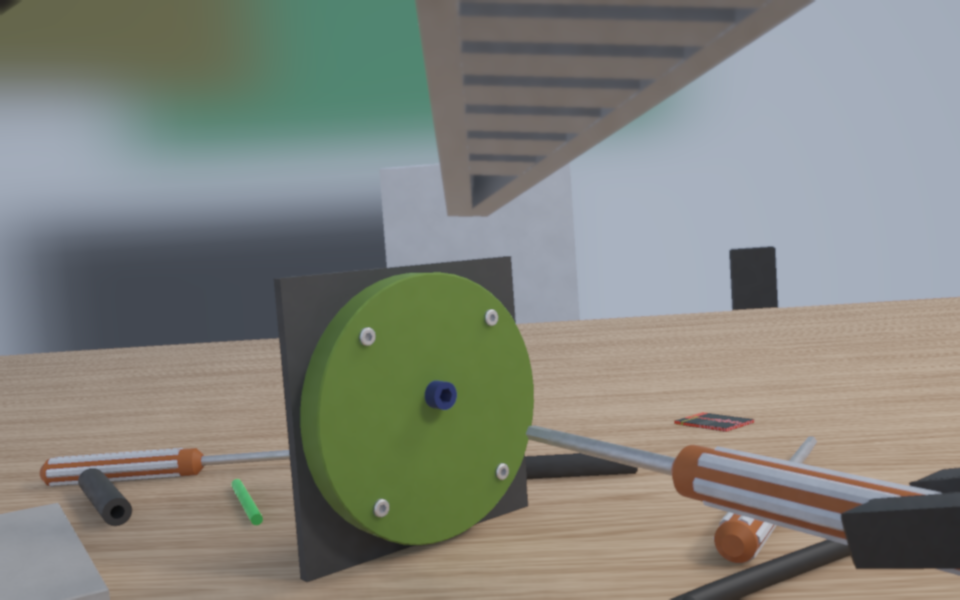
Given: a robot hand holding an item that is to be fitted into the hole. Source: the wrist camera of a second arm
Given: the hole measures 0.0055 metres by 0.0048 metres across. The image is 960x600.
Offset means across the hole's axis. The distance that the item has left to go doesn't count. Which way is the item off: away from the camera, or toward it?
away

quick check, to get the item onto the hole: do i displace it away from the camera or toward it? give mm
toward the camera, 2.2 mm

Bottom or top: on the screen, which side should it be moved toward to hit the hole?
top

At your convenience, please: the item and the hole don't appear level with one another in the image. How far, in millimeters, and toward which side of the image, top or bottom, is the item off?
Toward the bottom, 6.9 mm

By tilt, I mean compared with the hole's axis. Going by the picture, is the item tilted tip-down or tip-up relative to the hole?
tip-up

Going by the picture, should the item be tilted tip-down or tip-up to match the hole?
tip-down

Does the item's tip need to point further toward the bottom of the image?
Yes

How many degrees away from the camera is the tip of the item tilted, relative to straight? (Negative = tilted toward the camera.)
3°

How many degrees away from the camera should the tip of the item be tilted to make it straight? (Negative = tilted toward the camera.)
-3°

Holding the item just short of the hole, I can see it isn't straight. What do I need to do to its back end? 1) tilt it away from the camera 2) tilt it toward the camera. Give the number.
1
